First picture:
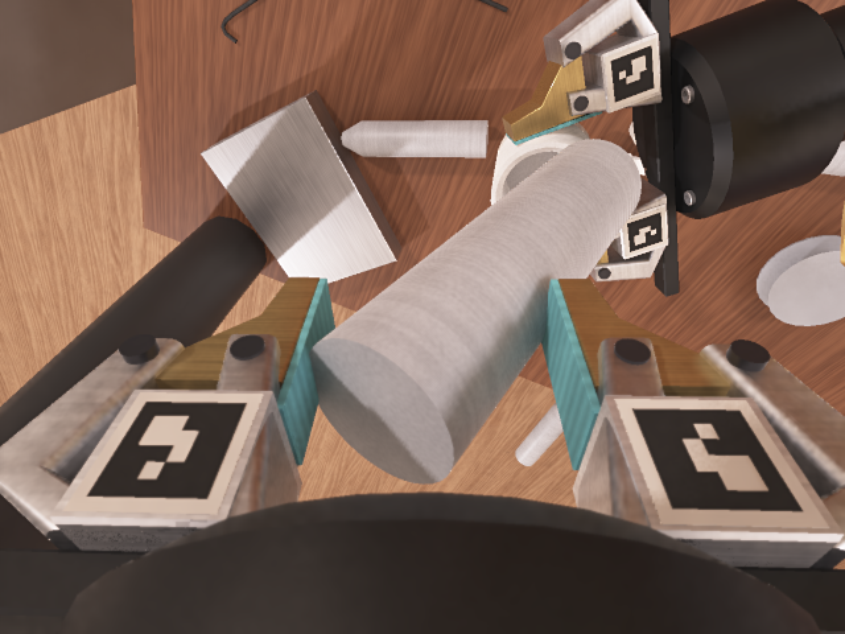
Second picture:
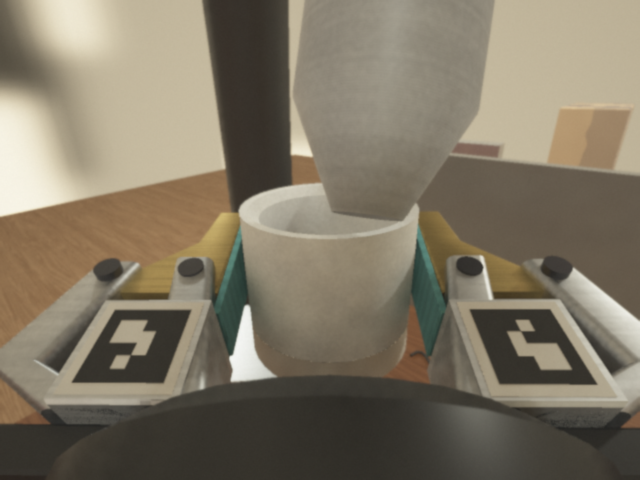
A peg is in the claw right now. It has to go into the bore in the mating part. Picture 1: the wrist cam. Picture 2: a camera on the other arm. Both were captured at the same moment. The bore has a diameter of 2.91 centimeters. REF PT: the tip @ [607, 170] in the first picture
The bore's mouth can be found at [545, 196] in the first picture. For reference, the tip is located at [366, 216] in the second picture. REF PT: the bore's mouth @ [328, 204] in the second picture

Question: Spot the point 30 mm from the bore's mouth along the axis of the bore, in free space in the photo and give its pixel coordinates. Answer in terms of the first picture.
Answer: [547, 241]

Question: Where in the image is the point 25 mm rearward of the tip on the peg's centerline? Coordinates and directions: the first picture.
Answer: [580, 198]

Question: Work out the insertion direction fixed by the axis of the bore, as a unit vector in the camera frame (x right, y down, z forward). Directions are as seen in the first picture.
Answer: [0.18, -0.62, 0.76]

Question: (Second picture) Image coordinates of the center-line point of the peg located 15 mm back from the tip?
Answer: [380, 117]

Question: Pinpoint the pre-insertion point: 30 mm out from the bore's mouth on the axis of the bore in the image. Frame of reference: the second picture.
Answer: [327, 40]

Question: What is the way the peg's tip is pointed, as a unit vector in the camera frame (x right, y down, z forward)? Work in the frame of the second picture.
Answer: [-0.13, 0.99, 0.02]

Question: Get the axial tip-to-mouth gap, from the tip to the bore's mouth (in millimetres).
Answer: 4.3

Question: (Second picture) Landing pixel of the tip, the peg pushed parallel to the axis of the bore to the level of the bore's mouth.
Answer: [365, 242]

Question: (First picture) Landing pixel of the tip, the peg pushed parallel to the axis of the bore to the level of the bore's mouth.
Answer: [605, 165]

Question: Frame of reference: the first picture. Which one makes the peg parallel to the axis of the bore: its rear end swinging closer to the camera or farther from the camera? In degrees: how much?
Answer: 9 degrees farther

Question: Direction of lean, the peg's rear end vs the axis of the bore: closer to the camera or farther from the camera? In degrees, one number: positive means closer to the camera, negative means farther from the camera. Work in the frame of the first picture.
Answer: 9

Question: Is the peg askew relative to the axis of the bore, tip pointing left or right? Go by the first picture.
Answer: right

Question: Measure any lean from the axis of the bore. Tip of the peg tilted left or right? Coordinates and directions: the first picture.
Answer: Right

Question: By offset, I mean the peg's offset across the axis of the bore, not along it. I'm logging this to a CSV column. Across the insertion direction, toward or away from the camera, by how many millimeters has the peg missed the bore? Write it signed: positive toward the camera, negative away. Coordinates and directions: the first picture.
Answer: 5.6

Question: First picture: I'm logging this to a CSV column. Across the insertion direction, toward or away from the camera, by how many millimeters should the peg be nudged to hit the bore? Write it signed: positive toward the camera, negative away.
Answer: -5.6
